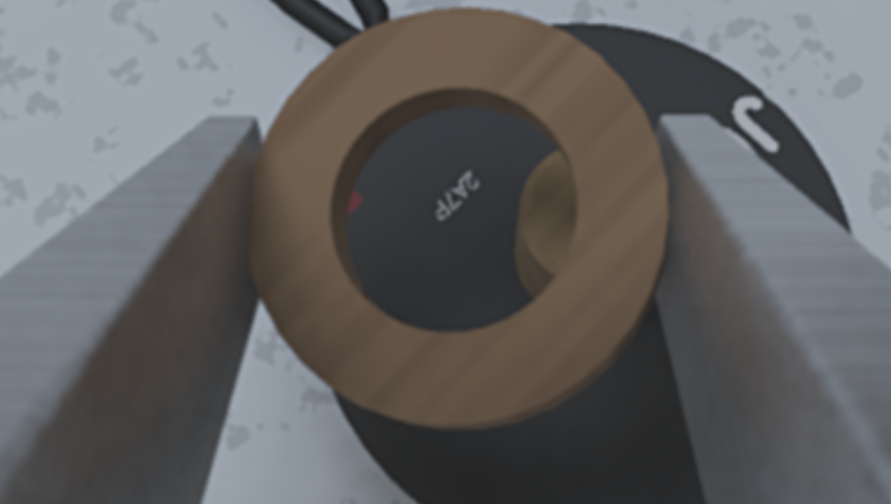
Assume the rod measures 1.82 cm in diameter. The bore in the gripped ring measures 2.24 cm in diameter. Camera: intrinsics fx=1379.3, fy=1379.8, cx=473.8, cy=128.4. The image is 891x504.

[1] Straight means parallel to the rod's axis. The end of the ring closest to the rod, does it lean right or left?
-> It leans right.
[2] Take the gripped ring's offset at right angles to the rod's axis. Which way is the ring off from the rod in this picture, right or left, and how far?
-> Left, 15.6 mm
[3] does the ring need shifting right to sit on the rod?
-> yes
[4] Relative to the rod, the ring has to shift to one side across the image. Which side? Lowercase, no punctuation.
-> right
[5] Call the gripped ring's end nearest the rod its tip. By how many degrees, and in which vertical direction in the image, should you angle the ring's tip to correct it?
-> 3° down
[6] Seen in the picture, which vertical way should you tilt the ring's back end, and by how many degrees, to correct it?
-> Up, 3°
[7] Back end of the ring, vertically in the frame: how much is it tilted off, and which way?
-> 3°, down
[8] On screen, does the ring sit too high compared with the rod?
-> No
